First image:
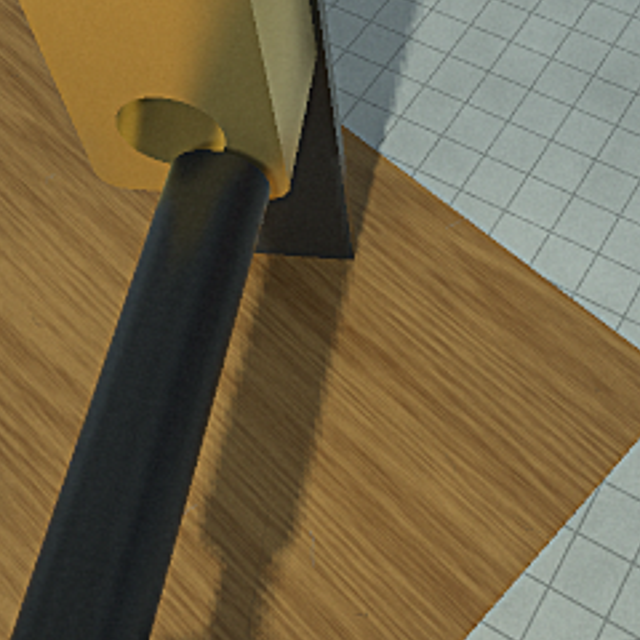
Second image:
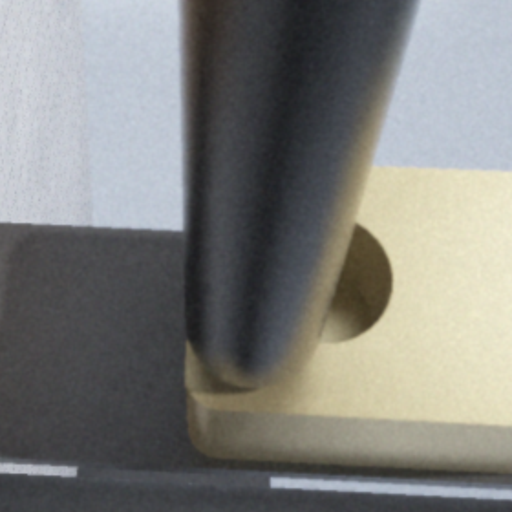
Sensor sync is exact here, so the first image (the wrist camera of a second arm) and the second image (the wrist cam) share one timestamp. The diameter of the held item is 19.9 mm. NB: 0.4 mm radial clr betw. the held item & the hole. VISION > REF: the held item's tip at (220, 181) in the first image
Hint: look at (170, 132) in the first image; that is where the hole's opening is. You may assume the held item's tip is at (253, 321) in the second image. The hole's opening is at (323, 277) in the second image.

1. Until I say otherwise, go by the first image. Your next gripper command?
Swing the held item's rear end 2.2° right, pivoting on its tip. Move the held item 11.4 mm left and 7.0 mm to the near side. Then push it straight in.
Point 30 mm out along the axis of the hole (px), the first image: (130, 267)
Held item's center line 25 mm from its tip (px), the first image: (186, 291)
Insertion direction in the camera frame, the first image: [0.10, -0.81, 0.58]
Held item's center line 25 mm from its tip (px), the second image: (262, 254)
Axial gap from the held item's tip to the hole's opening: 3.1 mm
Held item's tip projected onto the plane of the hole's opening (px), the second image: (252, 327)
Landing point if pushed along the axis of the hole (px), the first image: (223, 168)
